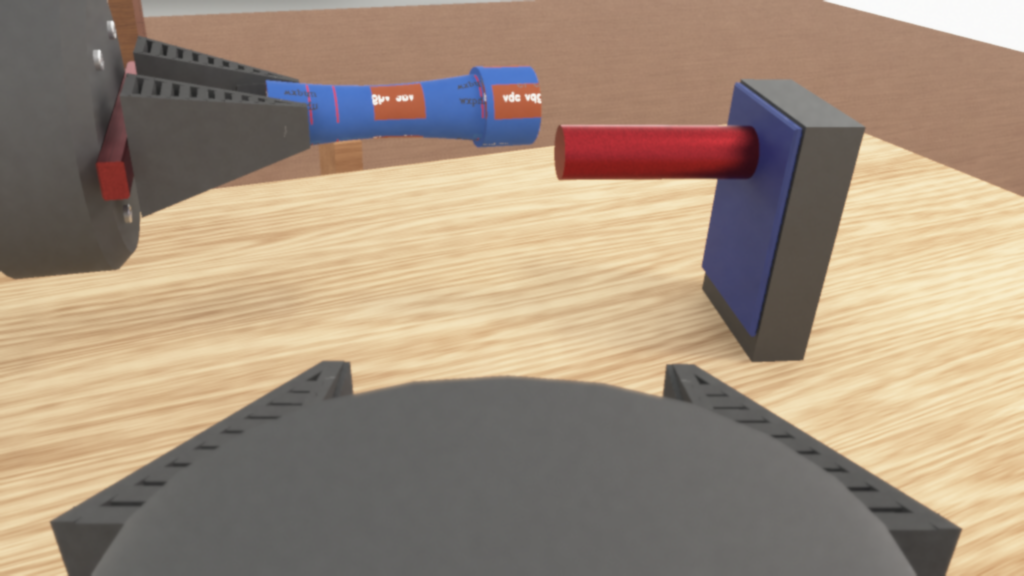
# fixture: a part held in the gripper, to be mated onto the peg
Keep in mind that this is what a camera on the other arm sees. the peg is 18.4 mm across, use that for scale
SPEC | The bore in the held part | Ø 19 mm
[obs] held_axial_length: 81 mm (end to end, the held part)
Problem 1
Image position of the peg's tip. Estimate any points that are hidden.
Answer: (559, 152)

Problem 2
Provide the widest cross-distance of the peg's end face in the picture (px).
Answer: 55 px

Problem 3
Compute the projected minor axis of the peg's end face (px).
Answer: 11 px

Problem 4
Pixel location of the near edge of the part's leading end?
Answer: (541, 103)

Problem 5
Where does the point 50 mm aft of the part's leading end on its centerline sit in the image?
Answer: (374, 112)

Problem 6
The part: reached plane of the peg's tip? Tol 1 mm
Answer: No

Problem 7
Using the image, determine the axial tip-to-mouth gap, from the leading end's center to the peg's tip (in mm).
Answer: 11.6 mm

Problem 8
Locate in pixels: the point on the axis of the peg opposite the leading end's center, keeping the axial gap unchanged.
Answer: (525, 152)

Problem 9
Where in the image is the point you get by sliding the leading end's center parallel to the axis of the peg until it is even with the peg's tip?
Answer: (563, 105)

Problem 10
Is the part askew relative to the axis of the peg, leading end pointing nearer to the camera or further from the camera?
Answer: Further

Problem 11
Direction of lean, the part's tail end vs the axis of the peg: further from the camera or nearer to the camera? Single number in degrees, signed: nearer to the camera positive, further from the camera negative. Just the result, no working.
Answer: 9

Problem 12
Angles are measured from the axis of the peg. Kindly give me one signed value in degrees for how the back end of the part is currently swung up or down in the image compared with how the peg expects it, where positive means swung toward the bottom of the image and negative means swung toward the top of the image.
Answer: +3°

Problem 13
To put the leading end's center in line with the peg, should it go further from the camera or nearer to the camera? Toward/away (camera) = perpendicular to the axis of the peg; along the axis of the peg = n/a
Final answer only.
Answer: Further

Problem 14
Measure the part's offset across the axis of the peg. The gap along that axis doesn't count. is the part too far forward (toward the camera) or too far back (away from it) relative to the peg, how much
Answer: too far forward, 6.0 mm
